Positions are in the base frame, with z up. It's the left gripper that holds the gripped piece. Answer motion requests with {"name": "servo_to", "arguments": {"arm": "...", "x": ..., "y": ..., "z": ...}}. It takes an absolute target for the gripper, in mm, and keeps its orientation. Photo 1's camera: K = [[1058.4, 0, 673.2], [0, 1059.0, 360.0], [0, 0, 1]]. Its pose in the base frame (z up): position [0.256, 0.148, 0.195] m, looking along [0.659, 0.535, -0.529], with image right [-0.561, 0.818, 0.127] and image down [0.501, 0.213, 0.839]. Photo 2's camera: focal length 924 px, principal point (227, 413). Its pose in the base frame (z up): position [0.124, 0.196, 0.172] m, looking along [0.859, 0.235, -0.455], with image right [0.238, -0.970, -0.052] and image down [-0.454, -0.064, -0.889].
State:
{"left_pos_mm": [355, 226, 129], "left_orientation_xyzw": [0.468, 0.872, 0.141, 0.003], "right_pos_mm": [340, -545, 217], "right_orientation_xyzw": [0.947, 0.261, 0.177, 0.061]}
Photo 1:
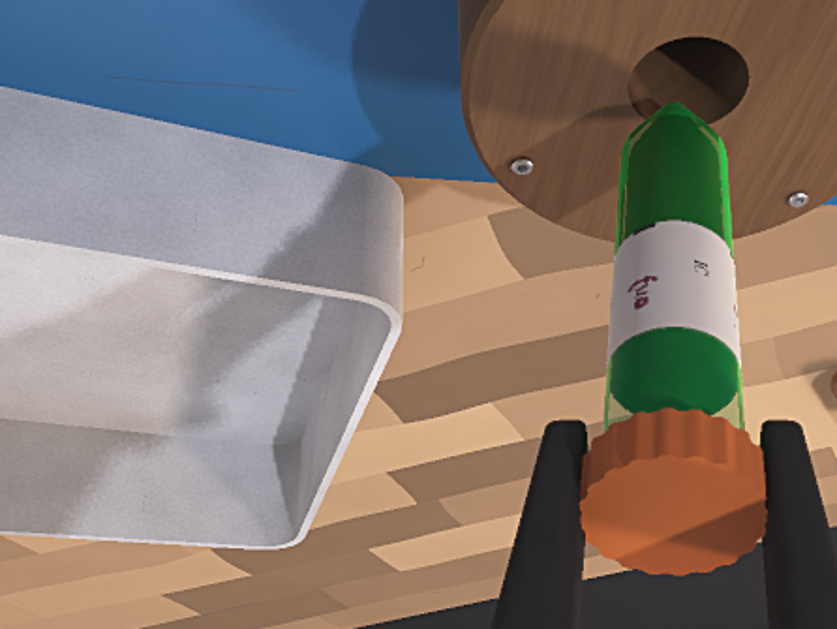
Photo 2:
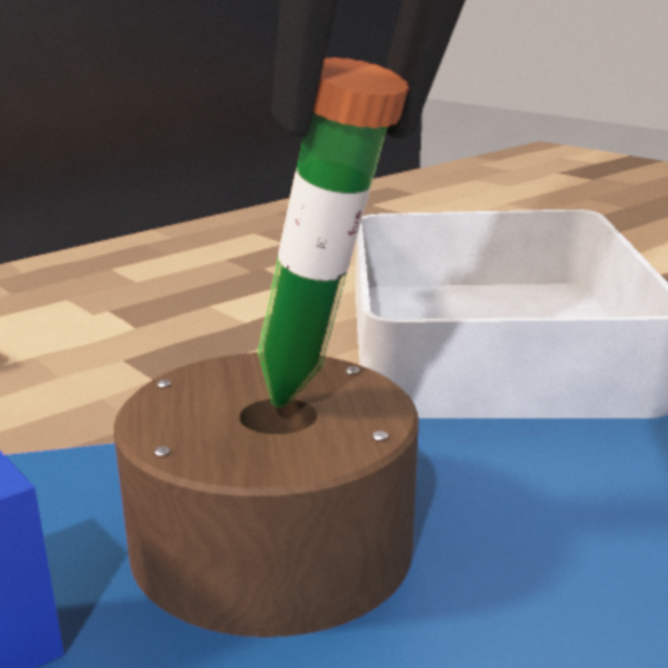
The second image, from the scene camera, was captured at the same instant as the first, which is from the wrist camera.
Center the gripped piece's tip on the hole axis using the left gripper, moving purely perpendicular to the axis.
{"name": "servo_to", "arguments": {"arm": "left", "x": 349, "y": 225, "z": 129}}
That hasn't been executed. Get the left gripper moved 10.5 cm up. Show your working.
Now at [355, 226, 129]
Move by [0, 0, 105]
x: 355 + 0 = 355
y: 226 + 0 = 226
z: 129 + 105 = 234
So: {"name": "servo_to", "arguments": {"arm": "left", "x": 355, "y": 226, "z": 234}}
